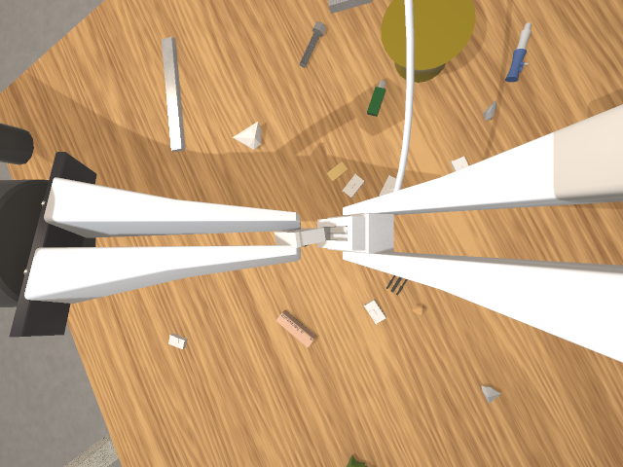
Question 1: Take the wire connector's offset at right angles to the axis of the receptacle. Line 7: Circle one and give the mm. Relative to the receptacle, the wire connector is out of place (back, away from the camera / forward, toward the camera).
Back, away from the camera, 5.4 mm
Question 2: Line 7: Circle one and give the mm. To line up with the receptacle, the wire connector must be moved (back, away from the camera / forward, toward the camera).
Forward, toward the camera, 5.4 mm
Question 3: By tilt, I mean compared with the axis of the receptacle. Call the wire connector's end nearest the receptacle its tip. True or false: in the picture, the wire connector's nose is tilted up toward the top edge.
True
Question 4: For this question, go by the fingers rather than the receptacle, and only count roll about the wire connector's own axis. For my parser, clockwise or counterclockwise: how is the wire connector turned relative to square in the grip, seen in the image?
clockwise
